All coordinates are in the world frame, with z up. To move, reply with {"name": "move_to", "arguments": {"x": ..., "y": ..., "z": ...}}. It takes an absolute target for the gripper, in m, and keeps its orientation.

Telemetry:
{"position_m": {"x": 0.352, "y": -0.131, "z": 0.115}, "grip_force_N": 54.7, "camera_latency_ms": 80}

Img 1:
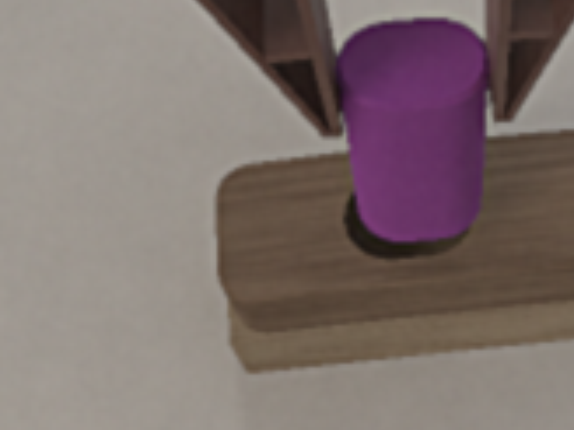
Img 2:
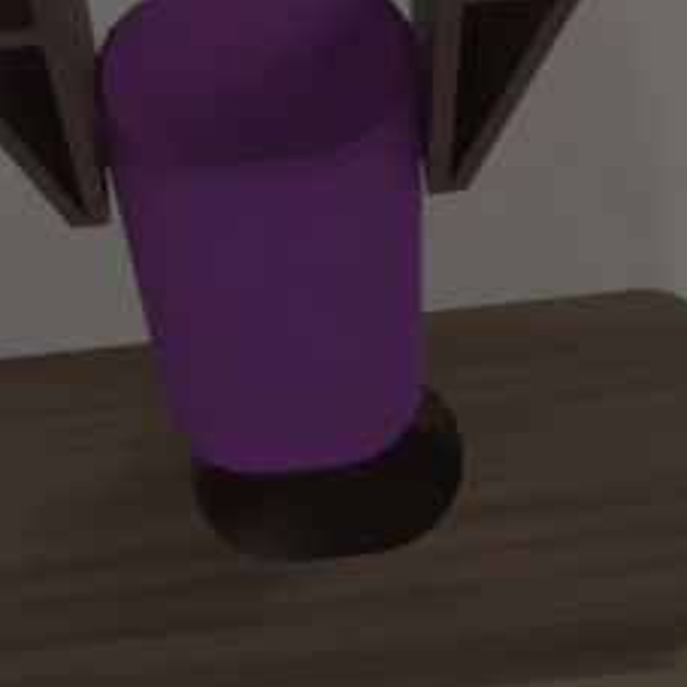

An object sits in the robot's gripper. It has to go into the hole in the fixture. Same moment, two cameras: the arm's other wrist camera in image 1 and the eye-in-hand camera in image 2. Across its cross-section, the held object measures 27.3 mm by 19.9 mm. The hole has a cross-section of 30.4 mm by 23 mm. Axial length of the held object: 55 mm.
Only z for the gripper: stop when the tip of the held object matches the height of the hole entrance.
{"name": "move_to", "arguments": {"x": 0.352, "y": -0.131, "z": 0.103}}
